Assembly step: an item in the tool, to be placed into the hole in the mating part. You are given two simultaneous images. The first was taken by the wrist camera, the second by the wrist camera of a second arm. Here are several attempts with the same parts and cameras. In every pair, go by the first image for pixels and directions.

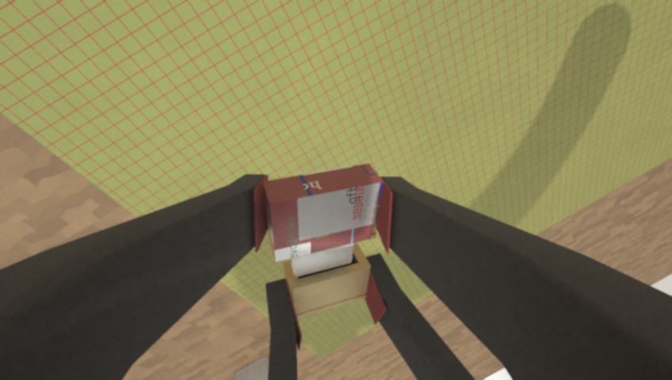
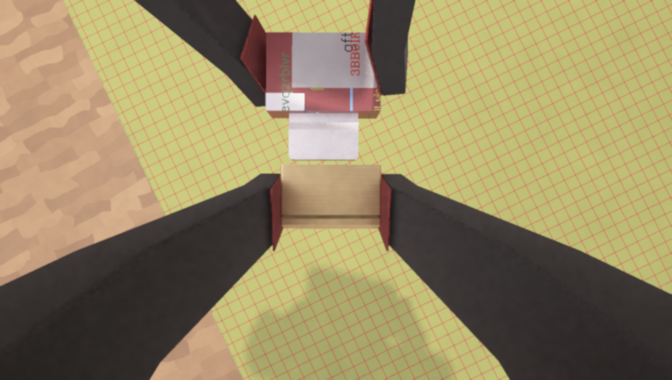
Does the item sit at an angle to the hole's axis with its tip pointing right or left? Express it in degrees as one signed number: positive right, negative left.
0
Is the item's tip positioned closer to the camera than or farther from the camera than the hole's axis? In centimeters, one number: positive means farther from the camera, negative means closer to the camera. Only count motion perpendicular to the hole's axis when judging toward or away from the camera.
-0.27
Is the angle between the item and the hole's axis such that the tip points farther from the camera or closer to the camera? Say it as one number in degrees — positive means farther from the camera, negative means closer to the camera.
0
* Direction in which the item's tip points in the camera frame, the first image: [-0.03, 0.79, 0.61]

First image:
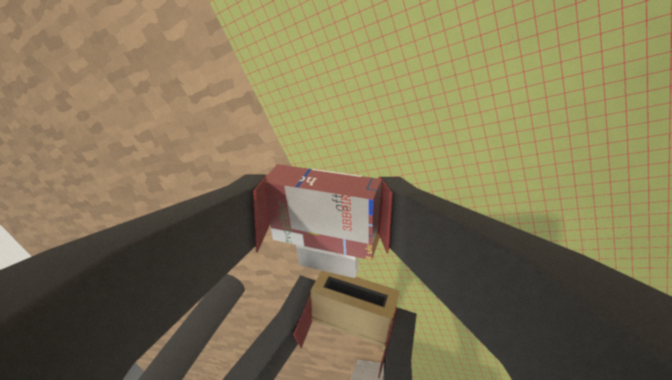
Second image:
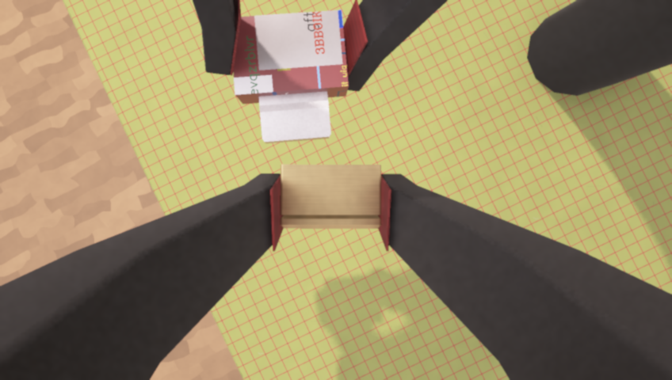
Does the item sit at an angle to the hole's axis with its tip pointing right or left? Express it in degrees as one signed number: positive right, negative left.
5
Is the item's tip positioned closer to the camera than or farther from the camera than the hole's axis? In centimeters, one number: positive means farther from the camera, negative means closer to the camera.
0.35
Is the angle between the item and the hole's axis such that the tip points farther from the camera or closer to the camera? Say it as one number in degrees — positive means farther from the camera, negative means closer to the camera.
-2
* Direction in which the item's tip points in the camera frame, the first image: [0.05, 0.81, 0.58]
